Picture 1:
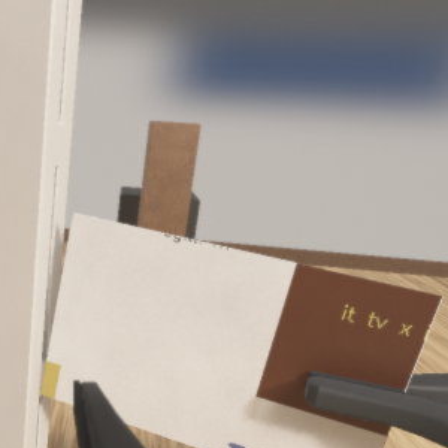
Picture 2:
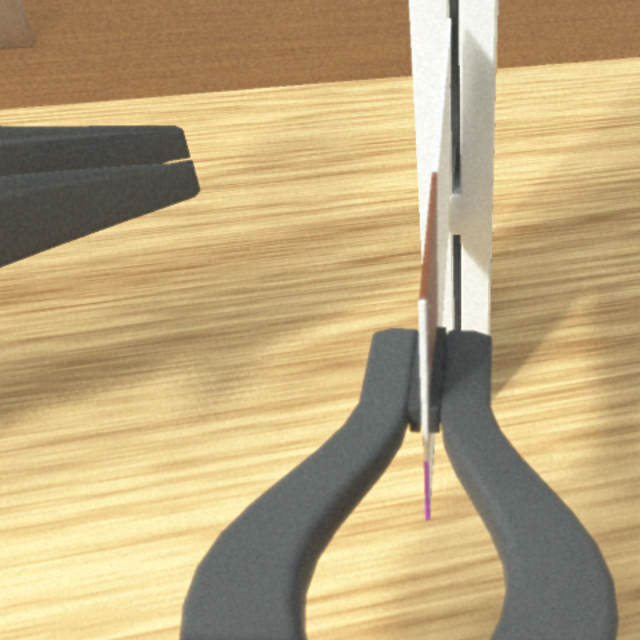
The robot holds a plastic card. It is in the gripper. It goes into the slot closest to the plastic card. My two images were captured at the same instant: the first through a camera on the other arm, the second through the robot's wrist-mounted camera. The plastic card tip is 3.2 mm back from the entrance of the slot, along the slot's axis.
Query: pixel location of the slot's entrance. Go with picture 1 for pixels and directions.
(50, 269)

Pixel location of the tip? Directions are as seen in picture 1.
(56, 307)

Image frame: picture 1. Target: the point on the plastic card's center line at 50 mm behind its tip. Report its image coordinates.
(239, 360)

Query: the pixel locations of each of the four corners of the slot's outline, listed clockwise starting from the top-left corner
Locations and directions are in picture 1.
(55, 169), (59, 169), (45, 358), (42, 361)

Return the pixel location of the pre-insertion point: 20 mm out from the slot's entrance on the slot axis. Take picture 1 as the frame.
(119, 281)

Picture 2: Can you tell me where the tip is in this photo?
(447, 135)

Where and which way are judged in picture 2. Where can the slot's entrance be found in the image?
(454, 86)

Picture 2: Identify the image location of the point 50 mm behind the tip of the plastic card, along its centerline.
(437, 277)

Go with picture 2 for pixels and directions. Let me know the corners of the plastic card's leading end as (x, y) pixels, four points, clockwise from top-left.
(446, 24), (450, 25), (449, 224), (445, 224)

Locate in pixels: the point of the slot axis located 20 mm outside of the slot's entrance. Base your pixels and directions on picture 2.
(449, 125)

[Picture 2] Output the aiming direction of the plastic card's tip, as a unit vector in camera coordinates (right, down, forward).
[0.01, -0.73, 0.68]

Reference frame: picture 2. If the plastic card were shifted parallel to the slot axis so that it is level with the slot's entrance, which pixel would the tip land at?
(448, 129)

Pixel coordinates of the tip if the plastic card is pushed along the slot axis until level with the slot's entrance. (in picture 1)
(45, 305)

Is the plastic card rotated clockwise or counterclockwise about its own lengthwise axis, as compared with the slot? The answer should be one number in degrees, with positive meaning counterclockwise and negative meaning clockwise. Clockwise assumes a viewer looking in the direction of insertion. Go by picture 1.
-2

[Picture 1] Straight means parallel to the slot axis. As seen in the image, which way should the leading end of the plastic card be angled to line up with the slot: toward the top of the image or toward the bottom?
bottom

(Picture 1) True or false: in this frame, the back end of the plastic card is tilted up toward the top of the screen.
False

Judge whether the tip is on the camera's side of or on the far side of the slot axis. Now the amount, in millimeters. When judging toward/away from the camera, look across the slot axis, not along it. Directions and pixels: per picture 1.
far side, 1.6 mm

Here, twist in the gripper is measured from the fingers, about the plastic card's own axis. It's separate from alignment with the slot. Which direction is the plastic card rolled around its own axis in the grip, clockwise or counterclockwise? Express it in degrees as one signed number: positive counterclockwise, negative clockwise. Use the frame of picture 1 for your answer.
-2

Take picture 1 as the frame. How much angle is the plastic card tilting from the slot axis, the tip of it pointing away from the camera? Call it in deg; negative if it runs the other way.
-2

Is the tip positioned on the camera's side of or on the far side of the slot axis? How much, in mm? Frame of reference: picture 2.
far side, 10.3 mm
